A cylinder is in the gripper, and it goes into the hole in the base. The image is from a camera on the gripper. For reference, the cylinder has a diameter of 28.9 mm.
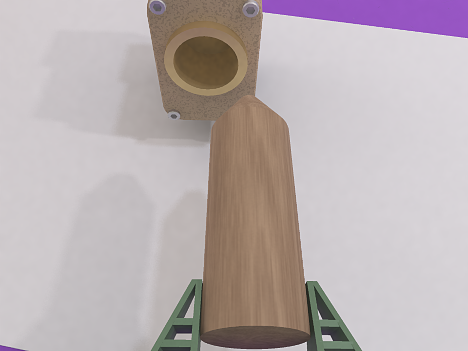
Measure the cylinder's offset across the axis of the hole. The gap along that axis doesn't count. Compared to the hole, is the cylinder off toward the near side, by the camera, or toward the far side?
Toward the near side, 7.6 mm.
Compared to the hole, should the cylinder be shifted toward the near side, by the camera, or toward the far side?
Toward the far side, 7.6 mm.
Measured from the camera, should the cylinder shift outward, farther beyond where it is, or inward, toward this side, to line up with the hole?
Outward
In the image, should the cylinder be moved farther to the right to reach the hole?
No
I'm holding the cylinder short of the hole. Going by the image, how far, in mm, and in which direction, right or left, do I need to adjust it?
18.8 mm, left
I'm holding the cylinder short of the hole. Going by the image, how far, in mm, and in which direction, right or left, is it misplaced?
18.8 mm, right
